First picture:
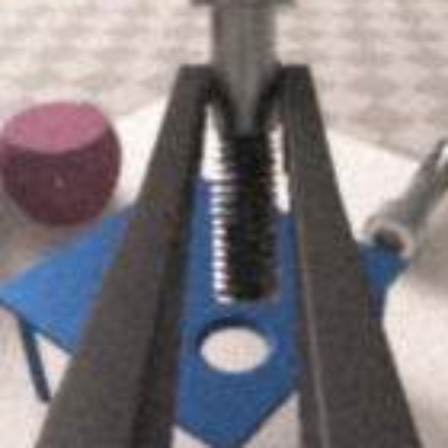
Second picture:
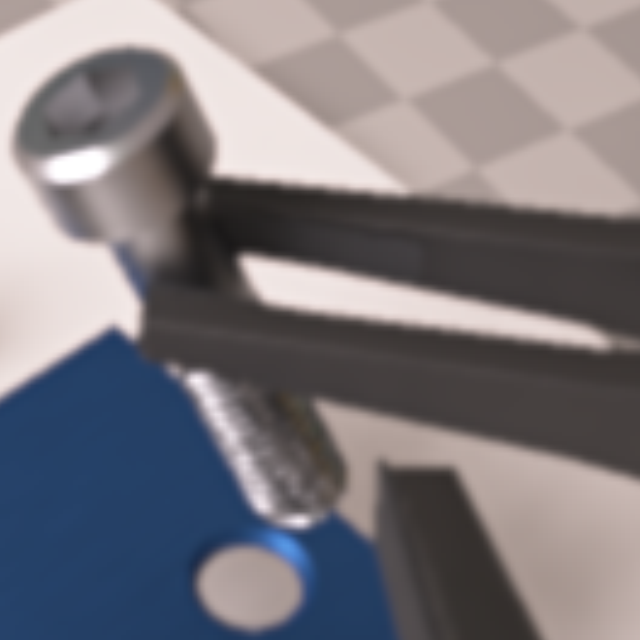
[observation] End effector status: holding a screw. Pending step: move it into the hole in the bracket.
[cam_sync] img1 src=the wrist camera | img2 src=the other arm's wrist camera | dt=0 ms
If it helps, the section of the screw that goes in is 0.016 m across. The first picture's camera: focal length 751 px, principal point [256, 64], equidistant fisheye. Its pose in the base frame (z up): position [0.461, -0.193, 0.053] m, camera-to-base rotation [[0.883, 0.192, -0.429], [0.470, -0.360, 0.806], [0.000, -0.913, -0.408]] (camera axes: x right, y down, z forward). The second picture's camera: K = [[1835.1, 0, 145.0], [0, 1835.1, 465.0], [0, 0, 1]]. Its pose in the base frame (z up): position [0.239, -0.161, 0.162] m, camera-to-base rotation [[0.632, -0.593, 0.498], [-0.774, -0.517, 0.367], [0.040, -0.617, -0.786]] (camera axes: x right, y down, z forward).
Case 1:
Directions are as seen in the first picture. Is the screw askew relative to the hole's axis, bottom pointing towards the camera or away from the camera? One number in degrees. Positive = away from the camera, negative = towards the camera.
-26
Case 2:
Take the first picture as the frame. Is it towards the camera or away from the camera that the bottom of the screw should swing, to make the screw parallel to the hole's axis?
Away
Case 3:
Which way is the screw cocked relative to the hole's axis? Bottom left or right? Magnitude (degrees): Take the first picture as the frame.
0°
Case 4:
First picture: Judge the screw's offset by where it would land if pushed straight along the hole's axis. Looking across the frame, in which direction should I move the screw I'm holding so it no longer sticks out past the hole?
To the left.
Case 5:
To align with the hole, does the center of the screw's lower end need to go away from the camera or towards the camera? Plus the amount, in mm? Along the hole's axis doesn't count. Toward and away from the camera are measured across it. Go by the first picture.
Away, 6 mm
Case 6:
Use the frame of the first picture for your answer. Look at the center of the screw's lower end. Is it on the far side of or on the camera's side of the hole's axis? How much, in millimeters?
Camera's side, 6 mm
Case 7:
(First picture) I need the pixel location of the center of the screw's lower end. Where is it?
[247, 297]
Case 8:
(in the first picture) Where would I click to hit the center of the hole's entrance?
[234, 343]
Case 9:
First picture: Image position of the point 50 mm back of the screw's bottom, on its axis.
[244, 85]
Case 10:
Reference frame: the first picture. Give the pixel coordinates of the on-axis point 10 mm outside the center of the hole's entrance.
[233, 315]
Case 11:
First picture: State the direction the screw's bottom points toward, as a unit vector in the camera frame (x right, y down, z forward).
[0.02, 1.00, -0.03]
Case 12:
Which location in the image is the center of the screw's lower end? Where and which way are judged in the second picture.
[304, 488]
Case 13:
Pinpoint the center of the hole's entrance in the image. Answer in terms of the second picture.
[251, 578]
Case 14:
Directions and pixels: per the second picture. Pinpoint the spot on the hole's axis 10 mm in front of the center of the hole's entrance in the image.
[256, 542]
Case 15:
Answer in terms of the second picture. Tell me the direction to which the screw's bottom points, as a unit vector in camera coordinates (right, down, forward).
[0.40, 0.62, 0.68]
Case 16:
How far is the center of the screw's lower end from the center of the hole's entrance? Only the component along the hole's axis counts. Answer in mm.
21 mm
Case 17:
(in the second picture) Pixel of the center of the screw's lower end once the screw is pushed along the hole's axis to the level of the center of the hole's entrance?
[290, 567]
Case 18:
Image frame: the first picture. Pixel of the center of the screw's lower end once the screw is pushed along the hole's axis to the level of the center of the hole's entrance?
[248, 359]
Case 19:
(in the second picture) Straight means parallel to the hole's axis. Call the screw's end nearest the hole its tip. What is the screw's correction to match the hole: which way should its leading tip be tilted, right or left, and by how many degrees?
Left, 26 degrees
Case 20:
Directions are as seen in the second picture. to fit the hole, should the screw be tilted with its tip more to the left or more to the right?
left
